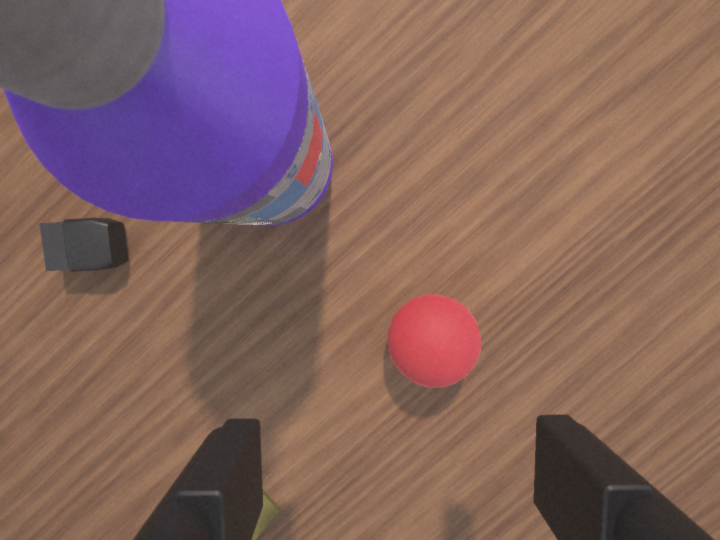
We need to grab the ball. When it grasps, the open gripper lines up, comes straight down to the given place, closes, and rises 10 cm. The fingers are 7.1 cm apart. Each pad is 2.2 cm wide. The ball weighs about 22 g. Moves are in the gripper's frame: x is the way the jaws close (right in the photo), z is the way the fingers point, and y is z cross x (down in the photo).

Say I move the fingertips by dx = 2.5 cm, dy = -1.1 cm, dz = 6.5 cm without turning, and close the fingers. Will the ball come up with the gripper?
No

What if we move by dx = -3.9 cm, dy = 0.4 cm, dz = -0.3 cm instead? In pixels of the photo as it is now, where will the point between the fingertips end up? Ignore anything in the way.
(246, 487)

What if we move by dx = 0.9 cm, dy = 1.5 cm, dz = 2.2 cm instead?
(420, 467)

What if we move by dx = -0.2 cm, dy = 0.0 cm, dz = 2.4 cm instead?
(384, 418)
